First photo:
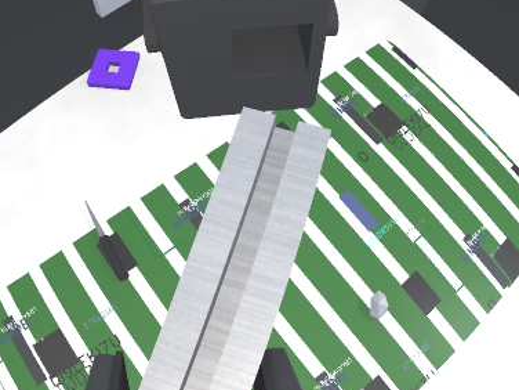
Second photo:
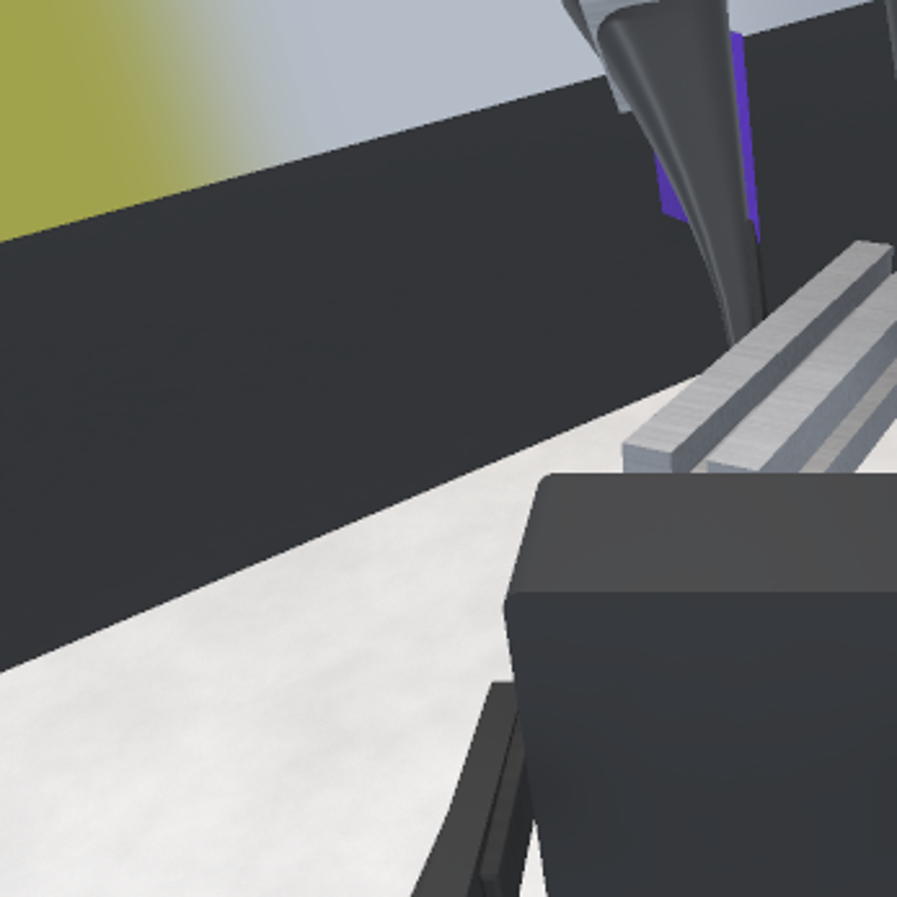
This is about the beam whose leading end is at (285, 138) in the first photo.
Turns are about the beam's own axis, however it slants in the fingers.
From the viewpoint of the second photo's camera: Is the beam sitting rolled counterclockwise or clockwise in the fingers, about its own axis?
clockwise
